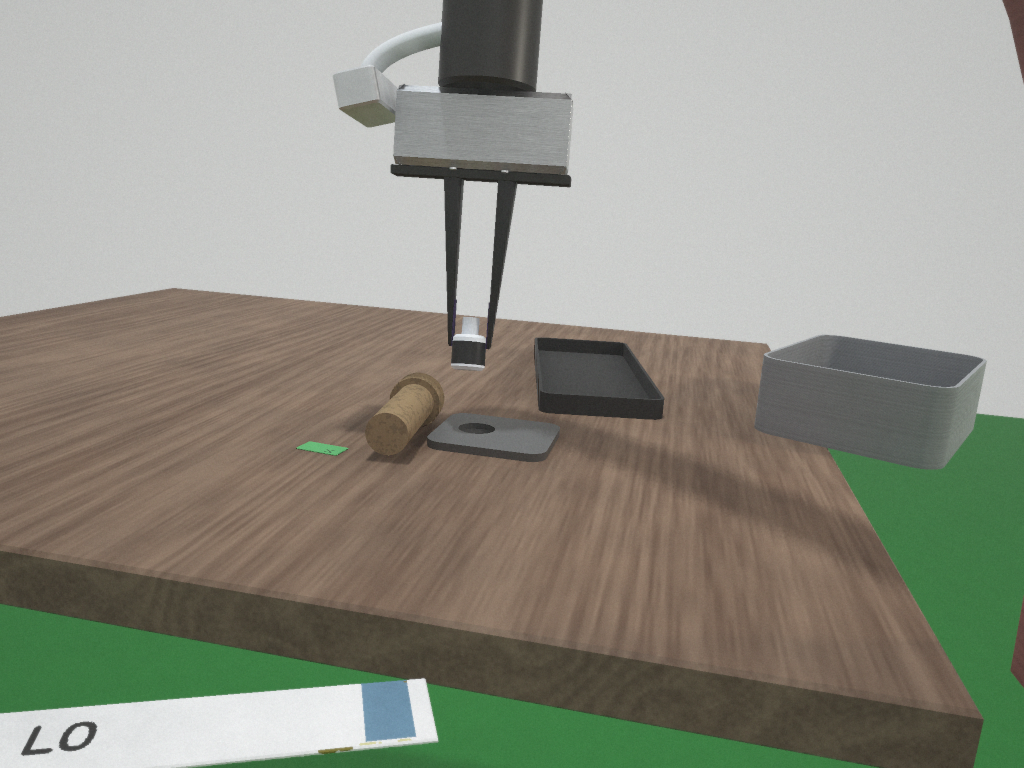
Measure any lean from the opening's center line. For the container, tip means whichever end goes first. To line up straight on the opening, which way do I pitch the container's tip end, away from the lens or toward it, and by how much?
Away from the lens, 15.4°
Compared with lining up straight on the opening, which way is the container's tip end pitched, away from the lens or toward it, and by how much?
Toward the lens, 15.4°
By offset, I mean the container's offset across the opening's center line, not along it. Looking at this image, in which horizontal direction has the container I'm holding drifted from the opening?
To the left.
